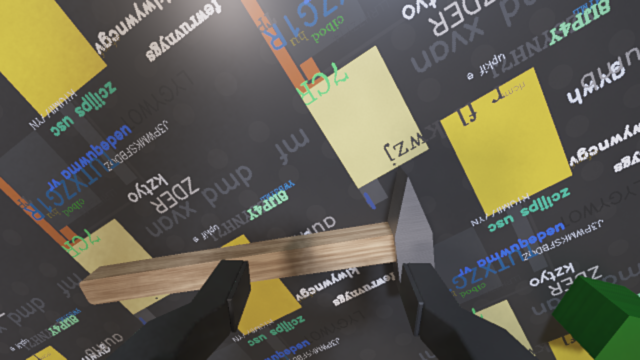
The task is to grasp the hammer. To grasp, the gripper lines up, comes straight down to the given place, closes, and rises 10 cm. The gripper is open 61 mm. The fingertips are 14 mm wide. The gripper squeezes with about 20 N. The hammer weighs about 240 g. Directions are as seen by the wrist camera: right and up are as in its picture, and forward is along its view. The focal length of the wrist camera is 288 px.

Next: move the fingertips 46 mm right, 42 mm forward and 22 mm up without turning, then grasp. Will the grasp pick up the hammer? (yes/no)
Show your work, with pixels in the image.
Open fingertips: [352, 211] and [463, 212]
Their height above the table: 16 mm
Way in: clear.
The fingers overlap it by 4 mm from their tips.
Width at the pads: 17 mm
Once gripped, the pads press on it about 15° from head-on.
Weight: about 240 g
Center of mass: [384, 247], 29 mm horizontally from the middle of where it's gripped
The pads can hold that.
Answer: yes
